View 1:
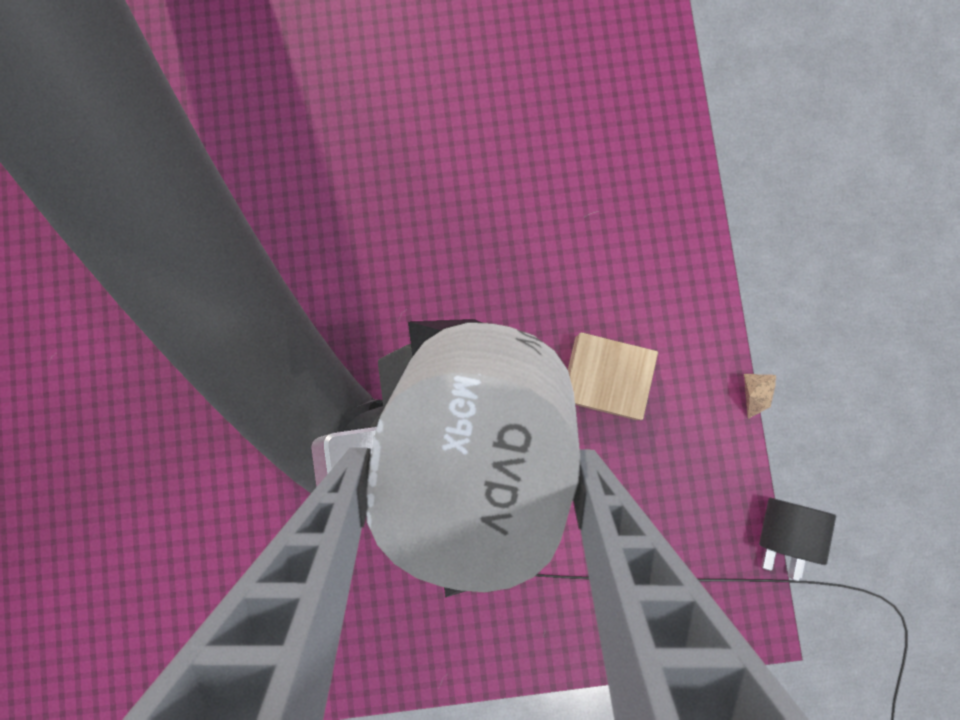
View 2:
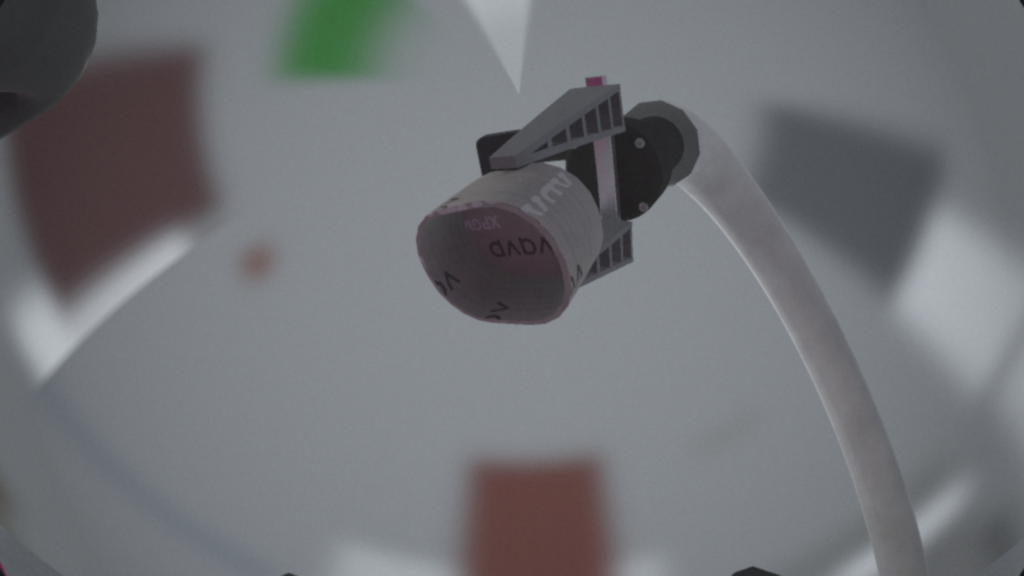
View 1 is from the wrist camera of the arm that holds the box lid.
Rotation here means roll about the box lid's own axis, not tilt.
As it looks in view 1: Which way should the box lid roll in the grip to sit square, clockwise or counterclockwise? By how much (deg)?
9 deg counterclockwise
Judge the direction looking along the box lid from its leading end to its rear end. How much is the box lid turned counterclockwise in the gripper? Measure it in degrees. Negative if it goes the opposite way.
9
